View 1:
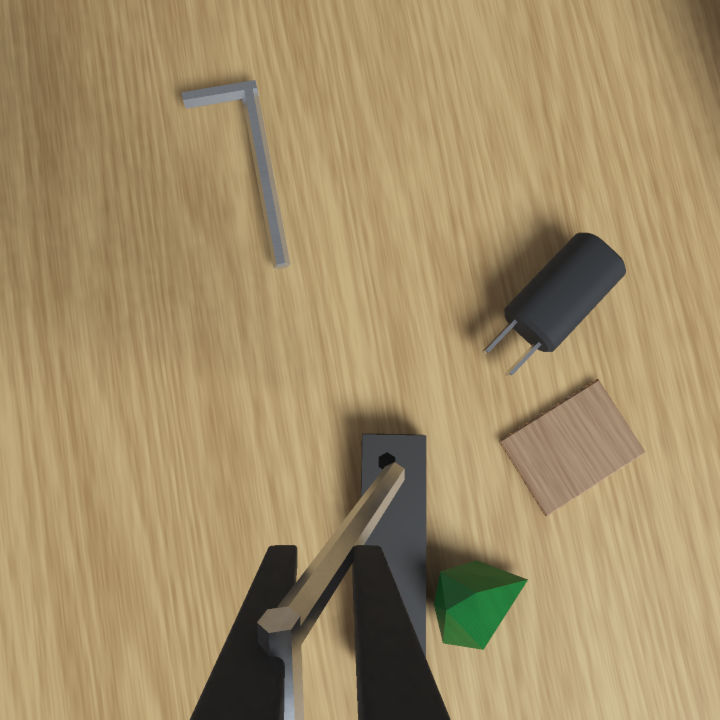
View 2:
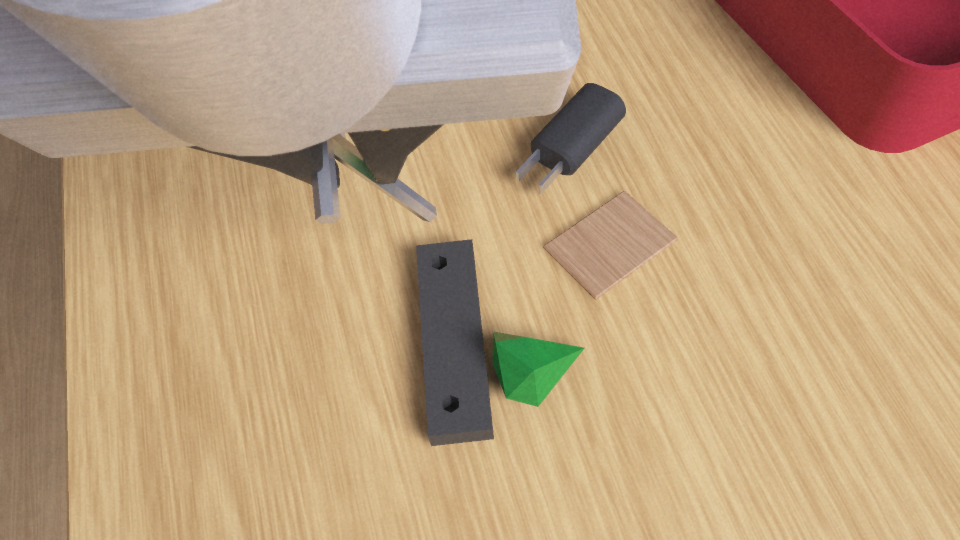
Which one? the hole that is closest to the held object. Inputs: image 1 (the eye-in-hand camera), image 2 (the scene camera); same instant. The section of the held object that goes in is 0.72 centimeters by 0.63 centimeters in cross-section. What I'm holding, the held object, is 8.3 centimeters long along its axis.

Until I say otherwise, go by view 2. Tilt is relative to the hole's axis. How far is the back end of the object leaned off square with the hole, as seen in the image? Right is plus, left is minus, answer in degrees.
-20°
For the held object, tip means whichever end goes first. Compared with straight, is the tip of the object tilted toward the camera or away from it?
The tip is tilted 13° away from the camera.
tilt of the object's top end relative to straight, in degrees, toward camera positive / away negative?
+13°
